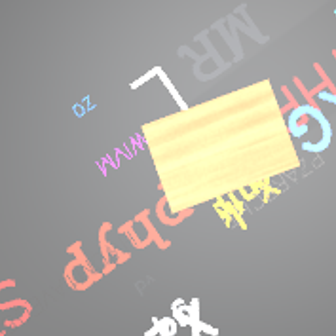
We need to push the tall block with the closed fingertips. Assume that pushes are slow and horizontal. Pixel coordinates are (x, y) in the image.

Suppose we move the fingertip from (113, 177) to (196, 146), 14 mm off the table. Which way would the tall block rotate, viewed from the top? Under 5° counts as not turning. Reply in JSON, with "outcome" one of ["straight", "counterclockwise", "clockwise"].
{"outcome": "straight"}
